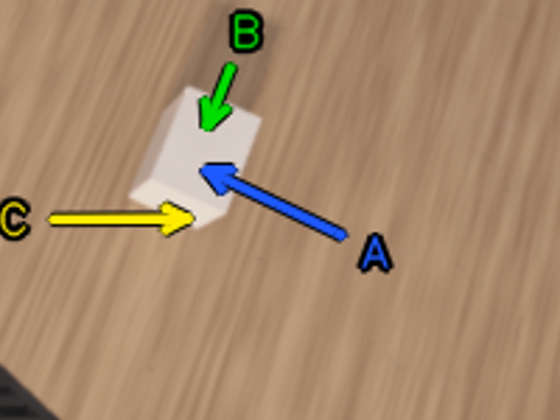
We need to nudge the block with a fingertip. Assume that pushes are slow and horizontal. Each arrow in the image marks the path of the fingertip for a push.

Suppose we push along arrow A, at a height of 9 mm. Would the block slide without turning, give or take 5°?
Yes
